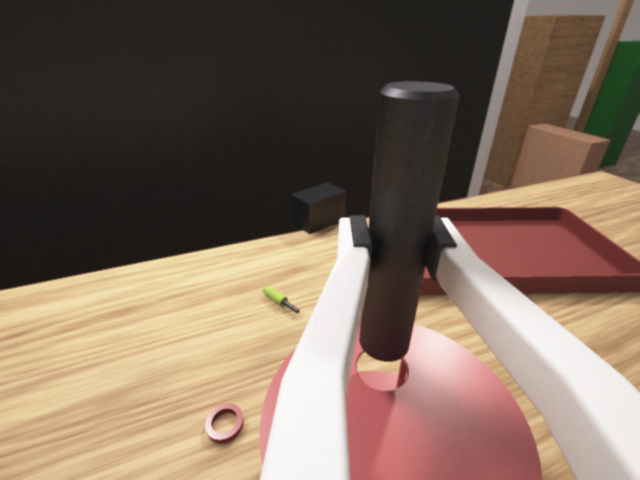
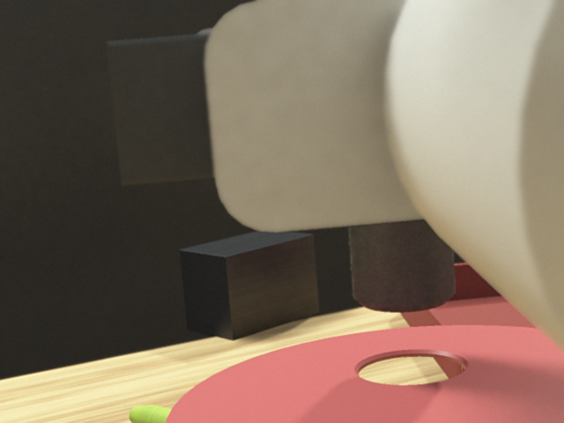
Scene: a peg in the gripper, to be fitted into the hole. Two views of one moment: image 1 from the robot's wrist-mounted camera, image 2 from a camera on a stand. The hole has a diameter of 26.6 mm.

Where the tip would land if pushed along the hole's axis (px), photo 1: (380, 364)
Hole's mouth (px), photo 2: (410, 366)
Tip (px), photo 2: (404, 301)
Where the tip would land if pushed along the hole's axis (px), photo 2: (408, 364)
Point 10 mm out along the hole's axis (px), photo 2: (408, 327)
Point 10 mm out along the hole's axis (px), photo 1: (383, 354)
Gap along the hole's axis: 16.4 mm
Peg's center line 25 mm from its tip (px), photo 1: (388, 307)
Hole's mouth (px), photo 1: (381, 366)
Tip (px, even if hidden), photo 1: (383, 343)
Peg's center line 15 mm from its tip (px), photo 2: (401, 241)

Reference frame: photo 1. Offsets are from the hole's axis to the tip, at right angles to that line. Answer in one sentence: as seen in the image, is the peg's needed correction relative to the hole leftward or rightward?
Its needed correction is rightward.

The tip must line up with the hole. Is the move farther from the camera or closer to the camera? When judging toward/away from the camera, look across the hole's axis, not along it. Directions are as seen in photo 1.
Closer
